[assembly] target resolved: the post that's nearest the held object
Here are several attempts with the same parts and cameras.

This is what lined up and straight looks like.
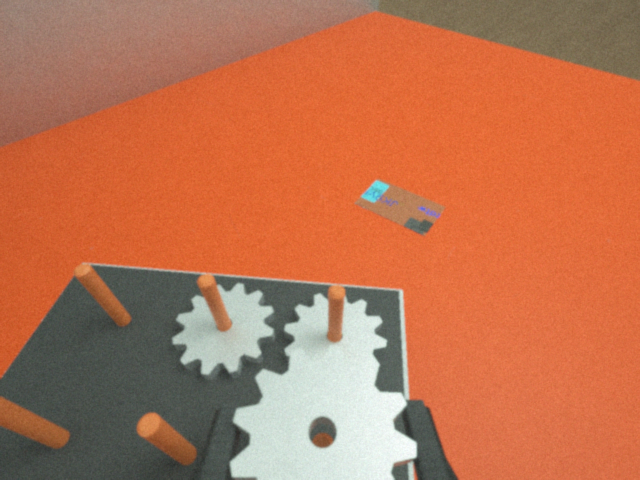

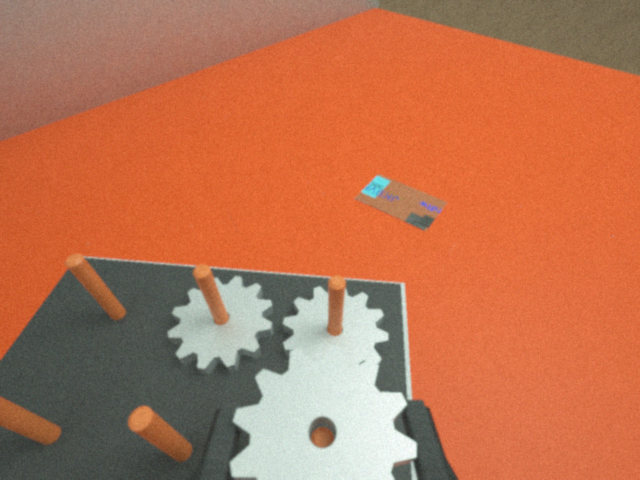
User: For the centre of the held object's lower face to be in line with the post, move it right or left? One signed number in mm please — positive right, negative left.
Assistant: 0.0

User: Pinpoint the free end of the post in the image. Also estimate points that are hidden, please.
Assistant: (322, 438)

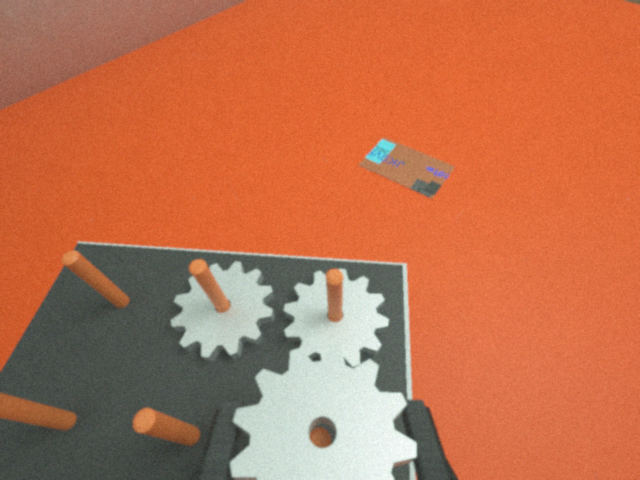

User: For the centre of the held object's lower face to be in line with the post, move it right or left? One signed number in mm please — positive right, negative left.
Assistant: -1.3

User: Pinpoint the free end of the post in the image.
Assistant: (319, 440)

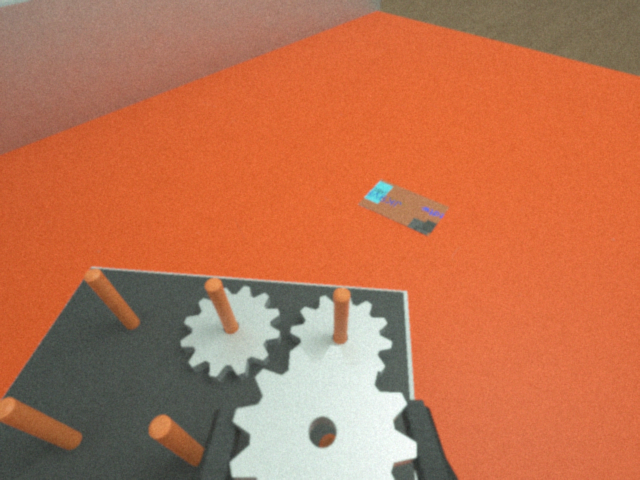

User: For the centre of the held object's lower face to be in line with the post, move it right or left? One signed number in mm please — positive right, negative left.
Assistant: 2.3

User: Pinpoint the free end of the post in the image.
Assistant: (330, 445)

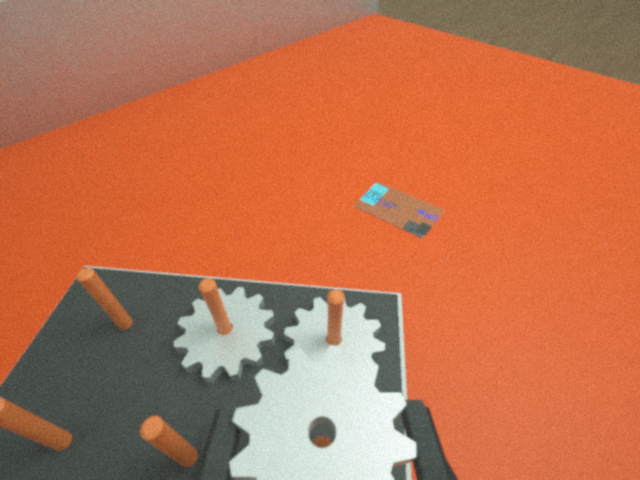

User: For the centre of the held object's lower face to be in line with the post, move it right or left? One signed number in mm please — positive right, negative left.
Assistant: 0.0

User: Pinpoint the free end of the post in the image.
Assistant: (322, 447)

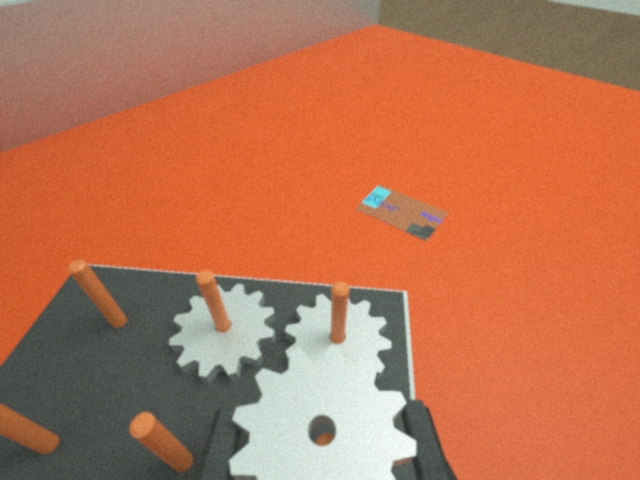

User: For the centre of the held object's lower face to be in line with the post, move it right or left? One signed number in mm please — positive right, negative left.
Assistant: 1.5

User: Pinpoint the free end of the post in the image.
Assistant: (327, 445)

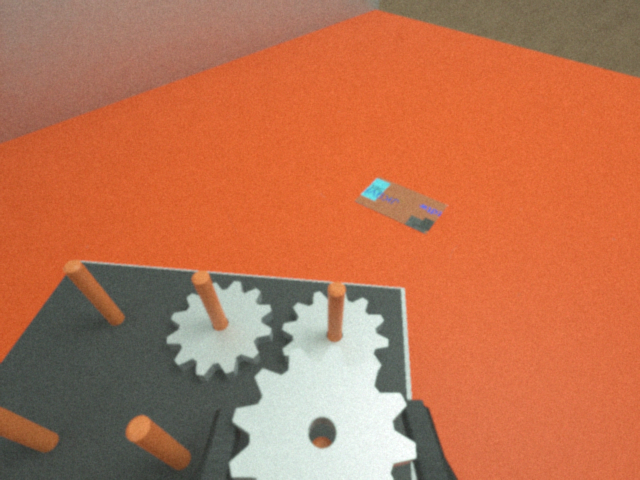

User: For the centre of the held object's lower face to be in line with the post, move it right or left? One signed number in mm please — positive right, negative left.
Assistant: 0.0

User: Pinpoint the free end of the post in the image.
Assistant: (321, 449)
